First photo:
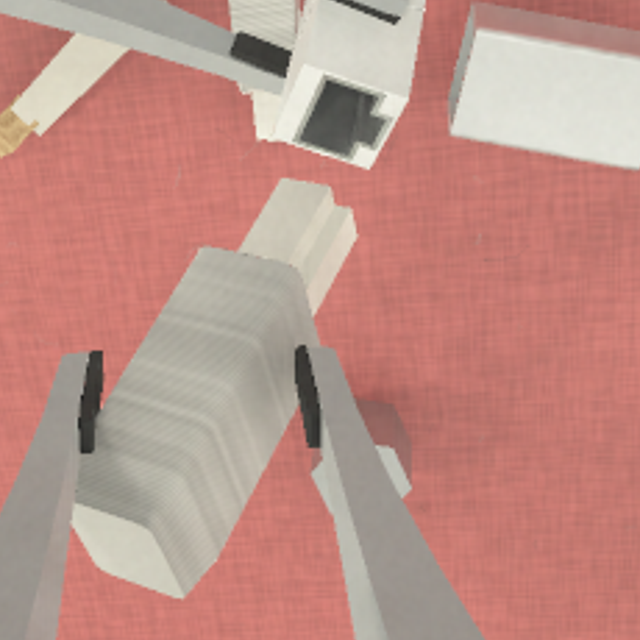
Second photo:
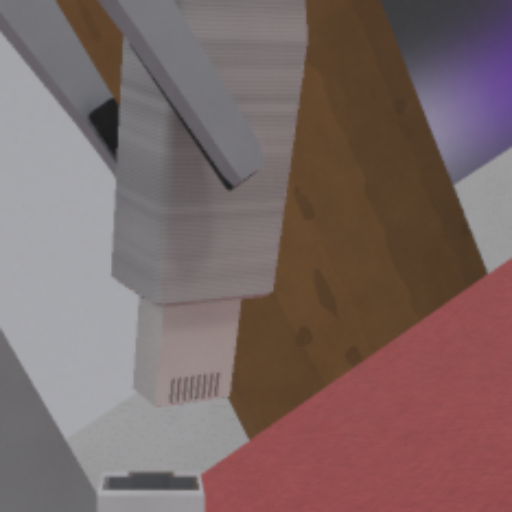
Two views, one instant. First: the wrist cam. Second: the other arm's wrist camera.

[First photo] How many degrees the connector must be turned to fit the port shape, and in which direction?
29° clockwise
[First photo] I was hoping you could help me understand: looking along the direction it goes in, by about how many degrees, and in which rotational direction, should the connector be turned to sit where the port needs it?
29° clockwise
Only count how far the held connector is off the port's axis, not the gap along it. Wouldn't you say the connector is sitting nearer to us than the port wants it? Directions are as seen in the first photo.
No
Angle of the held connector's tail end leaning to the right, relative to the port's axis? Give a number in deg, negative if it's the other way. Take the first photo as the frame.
-14
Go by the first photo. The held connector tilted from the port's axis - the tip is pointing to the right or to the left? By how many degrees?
14 degrees right
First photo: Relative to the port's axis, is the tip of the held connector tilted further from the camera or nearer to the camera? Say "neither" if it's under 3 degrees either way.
neither
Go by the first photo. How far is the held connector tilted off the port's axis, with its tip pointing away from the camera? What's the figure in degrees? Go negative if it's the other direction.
-2
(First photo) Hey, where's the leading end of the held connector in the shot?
x=314, y=213
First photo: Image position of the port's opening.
x=337, y=118
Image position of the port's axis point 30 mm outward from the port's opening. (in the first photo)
x=298, y=306
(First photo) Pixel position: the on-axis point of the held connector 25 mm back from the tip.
x=228, y=365
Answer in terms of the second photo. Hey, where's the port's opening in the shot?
x=150, y=483
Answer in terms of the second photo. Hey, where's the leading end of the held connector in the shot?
x=181, y=393
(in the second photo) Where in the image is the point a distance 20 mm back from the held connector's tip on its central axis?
x=194, y=248
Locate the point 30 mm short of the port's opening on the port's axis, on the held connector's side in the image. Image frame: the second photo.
x=150, y=262
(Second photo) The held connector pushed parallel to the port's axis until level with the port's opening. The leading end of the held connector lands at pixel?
x=180, y=482
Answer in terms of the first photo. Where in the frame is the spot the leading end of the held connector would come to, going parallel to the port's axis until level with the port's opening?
x=330, y=140
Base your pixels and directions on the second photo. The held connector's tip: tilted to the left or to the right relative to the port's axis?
Left
